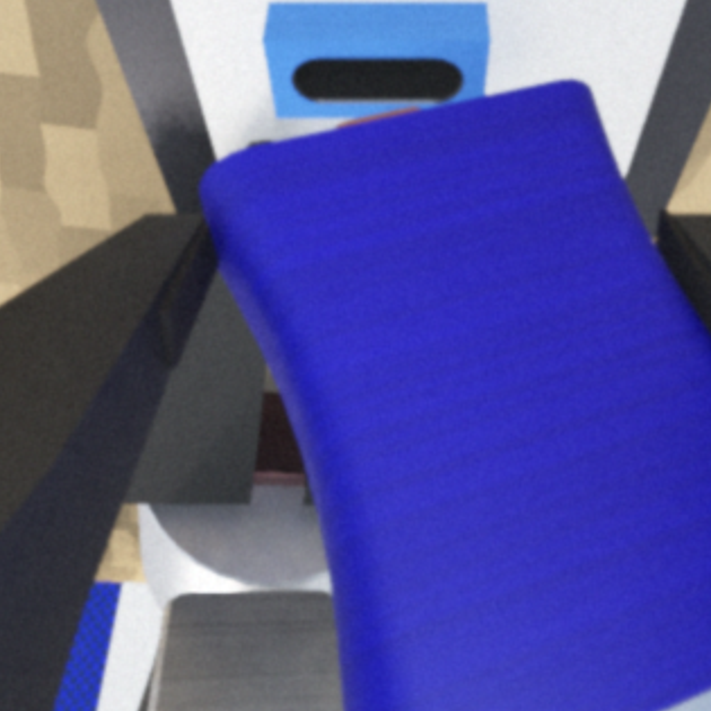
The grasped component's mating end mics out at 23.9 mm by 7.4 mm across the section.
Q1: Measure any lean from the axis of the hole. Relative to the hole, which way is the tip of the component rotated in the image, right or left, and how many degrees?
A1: Left, 19 degrees

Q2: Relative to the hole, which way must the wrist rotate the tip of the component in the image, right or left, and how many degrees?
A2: Right, 19 degrees

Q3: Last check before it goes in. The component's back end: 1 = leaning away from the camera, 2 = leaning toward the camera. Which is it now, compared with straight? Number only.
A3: 2

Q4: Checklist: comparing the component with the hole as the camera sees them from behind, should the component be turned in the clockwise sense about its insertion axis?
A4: No

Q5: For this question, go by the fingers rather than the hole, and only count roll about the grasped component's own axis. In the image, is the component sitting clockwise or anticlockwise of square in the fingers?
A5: clockwise

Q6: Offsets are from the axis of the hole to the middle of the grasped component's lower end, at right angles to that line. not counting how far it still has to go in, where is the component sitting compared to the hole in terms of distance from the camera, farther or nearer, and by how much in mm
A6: nearer, 2.6 mm
